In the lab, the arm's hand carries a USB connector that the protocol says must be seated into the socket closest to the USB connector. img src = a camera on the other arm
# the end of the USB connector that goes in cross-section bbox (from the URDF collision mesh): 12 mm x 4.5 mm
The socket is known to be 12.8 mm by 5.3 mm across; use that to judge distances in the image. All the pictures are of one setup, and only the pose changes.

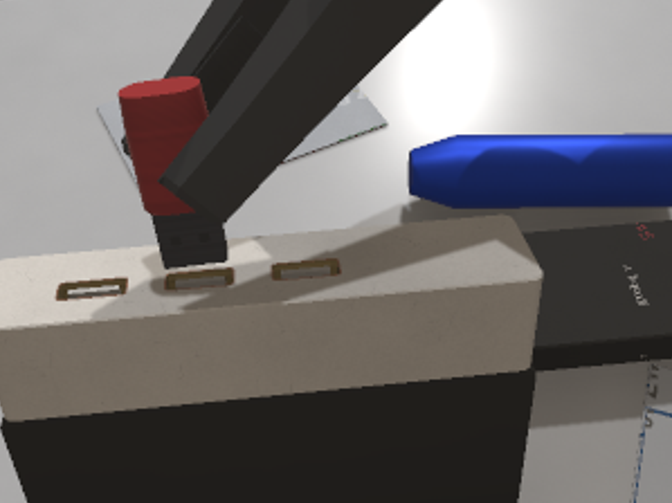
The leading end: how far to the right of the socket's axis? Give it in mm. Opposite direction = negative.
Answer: 0.0

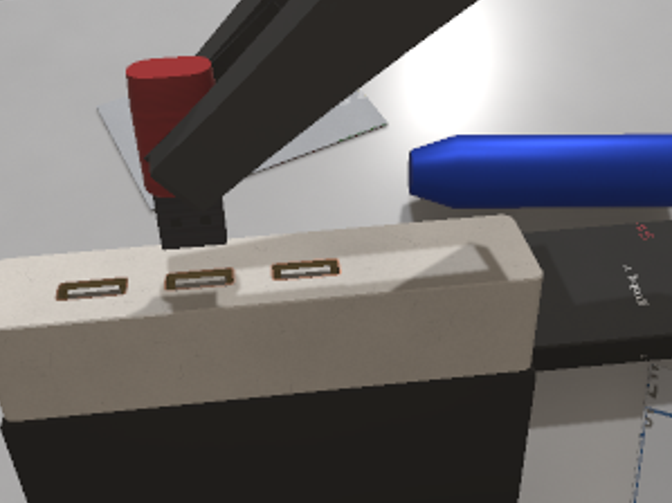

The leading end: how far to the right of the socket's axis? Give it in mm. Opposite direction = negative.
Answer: 0.2

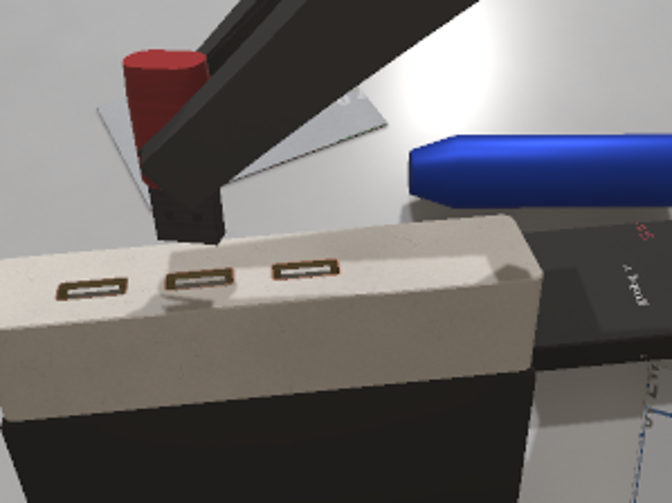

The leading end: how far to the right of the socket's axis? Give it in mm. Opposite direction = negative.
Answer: -0.3

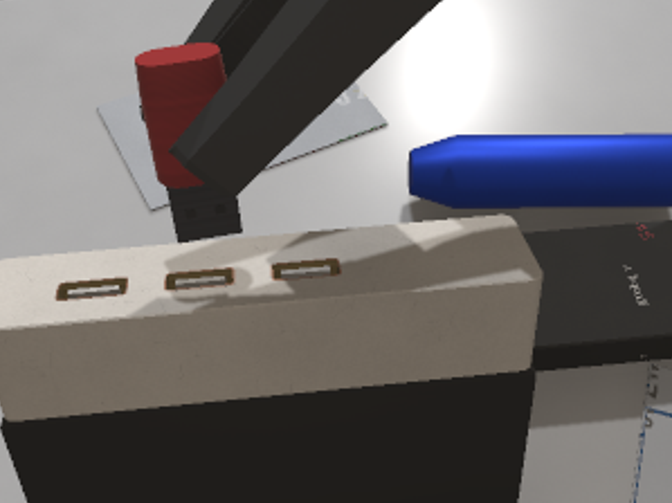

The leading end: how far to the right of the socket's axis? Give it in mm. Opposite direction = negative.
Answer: 3.0

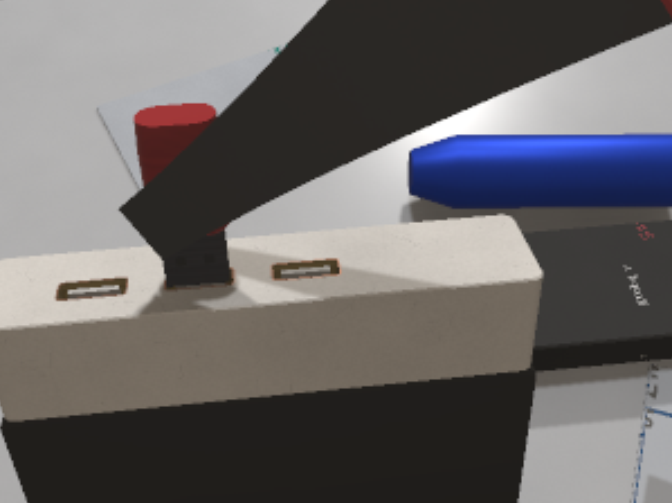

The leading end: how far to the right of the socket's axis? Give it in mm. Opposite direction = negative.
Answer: -0.2

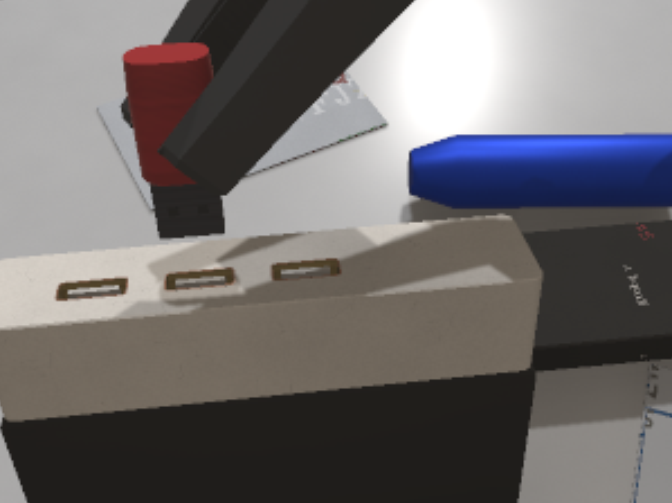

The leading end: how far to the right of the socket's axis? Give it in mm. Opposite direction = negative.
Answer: 0.0

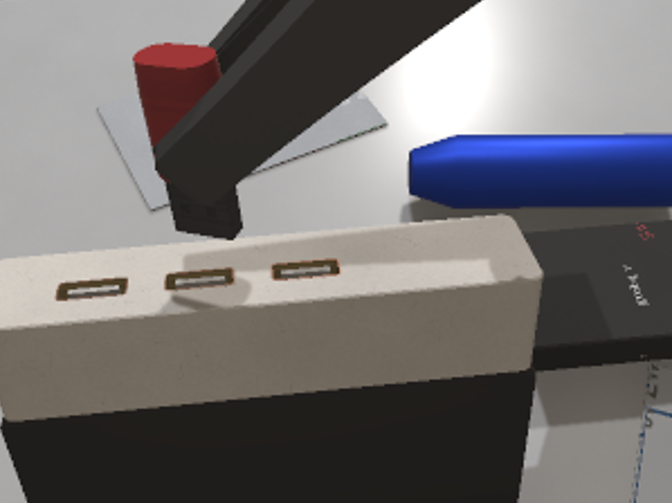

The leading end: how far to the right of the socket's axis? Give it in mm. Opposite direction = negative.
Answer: 3.1
